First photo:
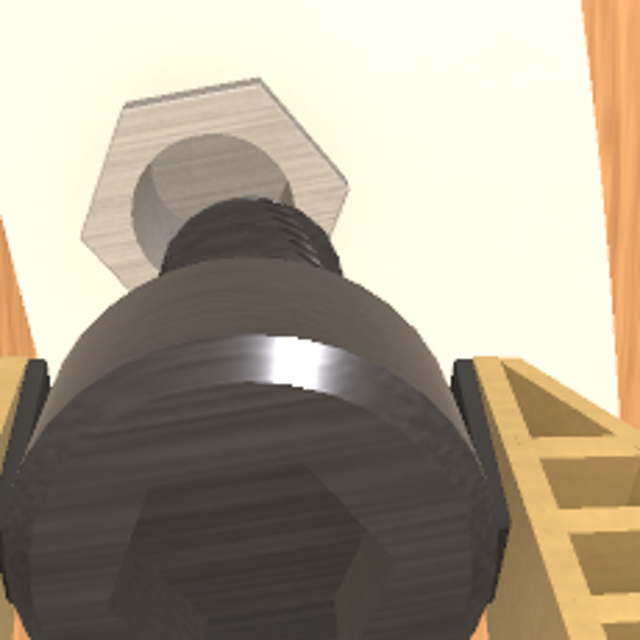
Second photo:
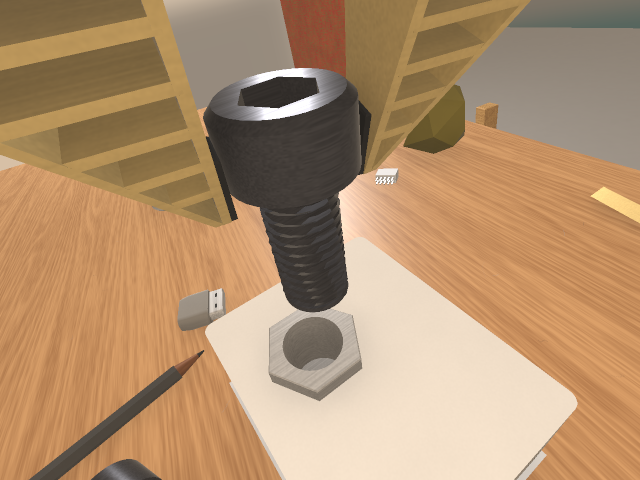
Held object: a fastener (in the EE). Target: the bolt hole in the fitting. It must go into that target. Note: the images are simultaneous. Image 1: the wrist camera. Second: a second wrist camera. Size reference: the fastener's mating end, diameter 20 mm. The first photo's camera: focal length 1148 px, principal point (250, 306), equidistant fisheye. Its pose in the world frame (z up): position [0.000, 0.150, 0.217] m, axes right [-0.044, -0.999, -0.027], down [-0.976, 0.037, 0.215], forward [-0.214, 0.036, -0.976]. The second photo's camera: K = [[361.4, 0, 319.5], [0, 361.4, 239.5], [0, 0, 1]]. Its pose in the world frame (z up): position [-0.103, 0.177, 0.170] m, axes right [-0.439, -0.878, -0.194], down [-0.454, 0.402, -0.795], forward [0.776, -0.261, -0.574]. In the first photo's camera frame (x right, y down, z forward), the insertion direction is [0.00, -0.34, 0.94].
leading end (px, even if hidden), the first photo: (250, 281)
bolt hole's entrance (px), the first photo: (213, 214)
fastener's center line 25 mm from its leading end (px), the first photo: (250, 371)
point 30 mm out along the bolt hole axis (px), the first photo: (203, 289)
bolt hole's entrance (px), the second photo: (312, 342)
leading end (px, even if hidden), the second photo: (316, 287)
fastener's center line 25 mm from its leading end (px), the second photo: (303, 224)
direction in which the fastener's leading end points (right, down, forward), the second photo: [0.12, 0.74, 0.66]
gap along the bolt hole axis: 26.6 mm
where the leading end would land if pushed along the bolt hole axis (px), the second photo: (325, 336)
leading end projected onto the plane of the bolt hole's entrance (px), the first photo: (251, 216)
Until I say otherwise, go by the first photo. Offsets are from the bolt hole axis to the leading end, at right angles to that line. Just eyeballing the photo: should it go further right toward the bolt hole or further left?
It should go further left.
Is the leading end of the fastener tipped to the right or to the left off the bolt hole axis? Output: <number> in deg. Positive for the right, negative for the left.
-0.2
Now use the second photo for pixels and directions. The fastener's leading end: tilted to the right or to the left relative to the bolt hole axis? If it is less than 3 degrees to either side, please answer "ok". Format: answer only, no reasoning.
ok
